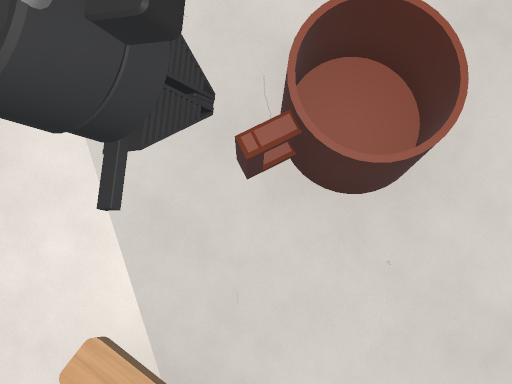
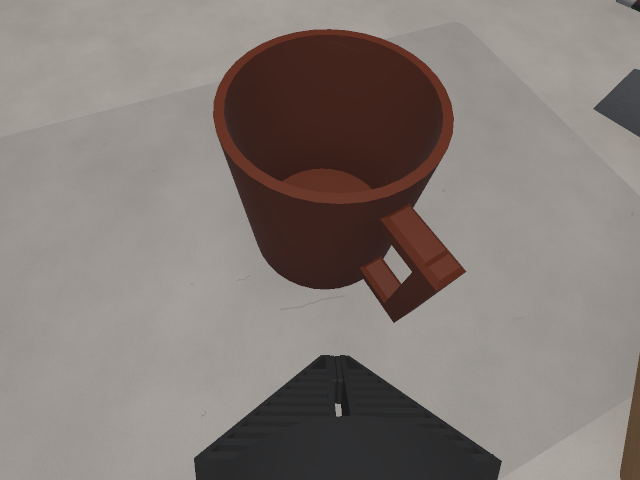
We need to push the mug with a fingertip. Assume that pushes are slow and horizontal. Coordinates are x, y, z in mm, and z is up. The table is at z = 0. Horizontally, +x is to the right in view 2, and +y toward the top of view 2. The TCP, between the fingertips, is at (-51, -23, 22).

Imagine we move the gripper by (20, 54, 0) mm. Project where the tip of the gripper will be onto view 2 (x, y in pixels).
(372, 247)

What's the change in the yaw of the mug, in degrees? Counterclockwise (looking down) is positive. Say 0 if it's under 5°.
23

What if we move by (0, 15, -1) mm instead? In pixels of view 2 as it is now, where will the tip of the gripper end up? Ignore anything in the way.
(333, 328)

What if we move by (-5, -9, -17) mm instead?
(320, 390)
